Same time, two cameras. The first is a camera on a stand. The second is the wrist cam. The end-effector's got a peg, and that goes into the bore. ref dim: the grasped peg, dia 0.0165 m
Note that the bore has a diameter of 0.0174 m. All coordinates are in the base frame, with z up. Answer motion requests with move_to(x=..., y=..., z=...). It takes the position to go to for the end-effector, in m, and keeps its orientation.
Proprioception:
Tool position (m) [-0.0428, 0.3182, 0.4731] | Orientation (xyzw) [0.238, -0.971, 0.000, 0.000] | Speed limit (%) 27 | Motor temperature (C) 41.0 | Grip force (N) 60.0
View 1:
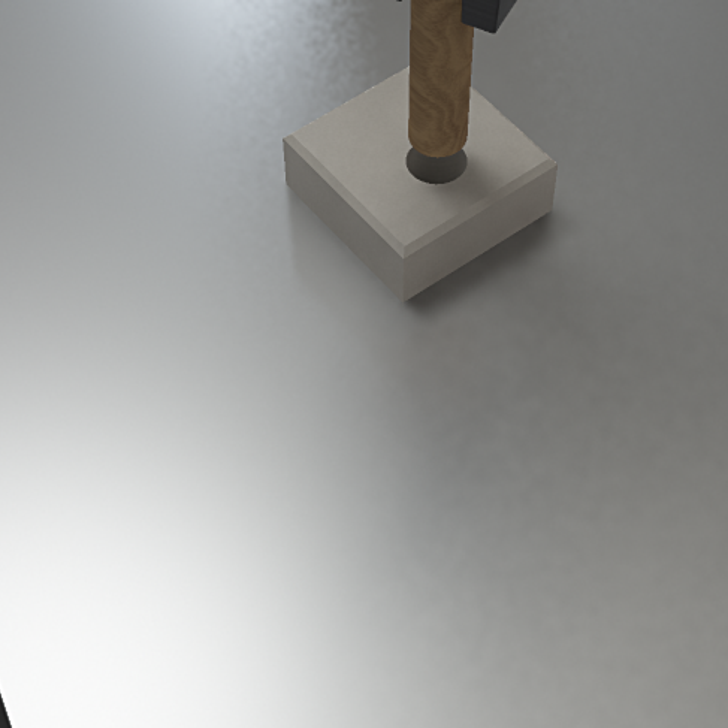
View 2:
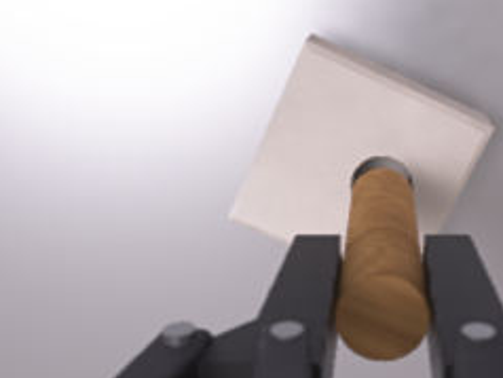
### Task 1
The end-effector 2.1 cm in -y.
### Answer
move_to(x=-0.0428, y=0.2972, z=0.4731)
